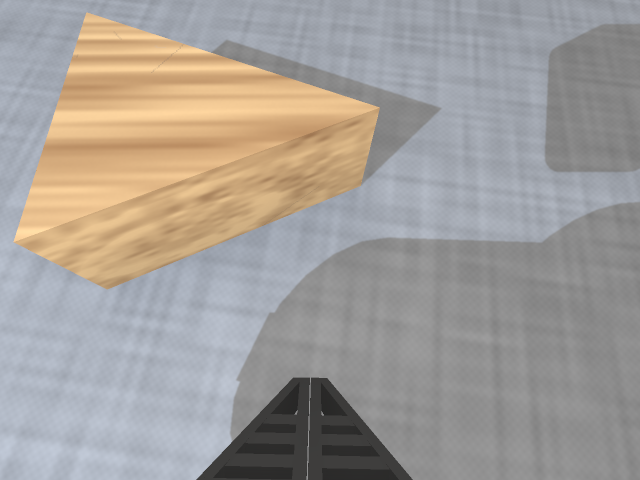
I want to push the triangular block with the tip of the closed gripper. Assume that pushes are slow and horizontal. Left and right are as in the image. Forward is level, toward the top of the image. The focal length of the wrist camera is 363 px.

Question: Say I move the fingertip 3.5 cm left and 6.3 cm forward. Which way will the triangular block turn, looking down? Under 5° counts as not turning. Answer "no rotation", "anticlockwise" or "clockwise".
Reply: no rotation
